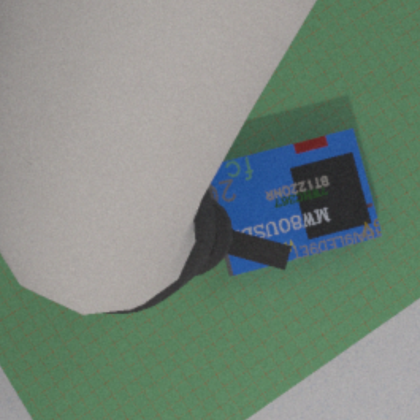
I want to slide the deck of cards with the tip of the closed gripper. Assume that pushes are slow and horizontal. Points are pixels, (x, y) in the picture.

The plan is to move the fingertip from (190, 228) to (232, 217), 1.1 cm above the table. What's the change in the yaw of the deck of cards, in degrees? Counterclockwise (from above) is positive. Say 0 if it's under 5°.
0

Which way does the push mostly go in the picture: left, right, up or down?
right
